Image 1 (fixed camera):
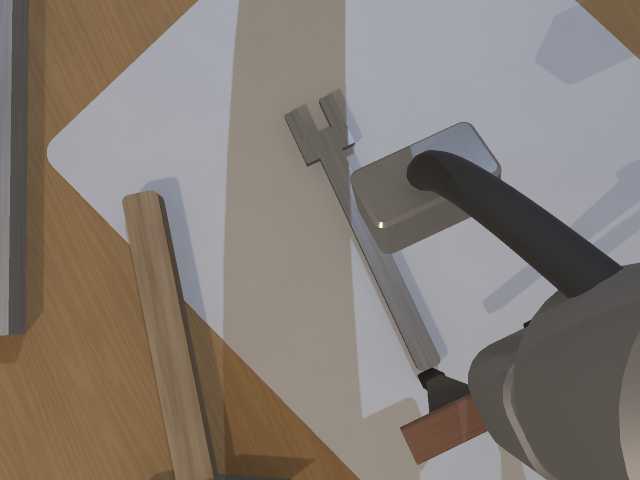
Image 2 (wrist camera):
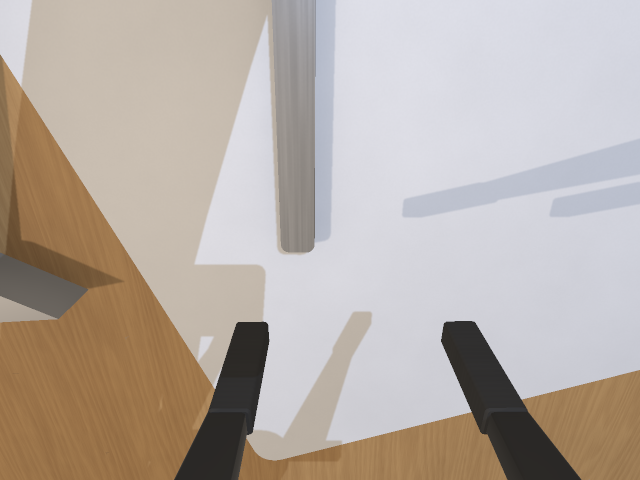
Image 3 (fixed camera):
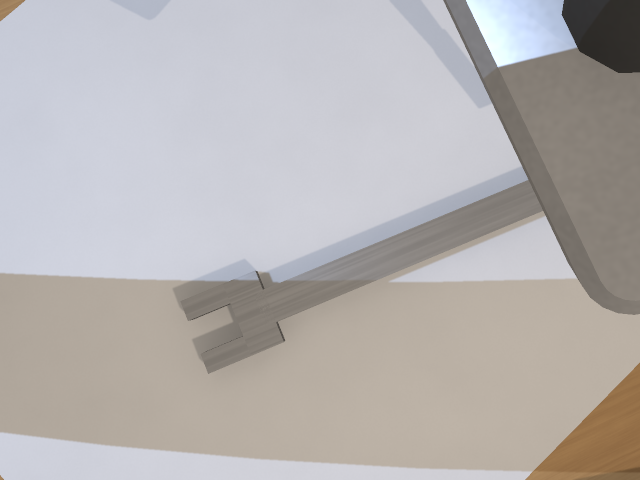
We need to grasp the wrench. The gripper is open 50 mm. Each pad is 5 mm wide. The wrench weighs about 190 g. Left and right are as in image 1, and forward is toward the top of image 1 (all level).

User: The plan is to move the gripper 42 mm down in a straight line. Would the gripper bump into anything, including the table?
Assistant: No.
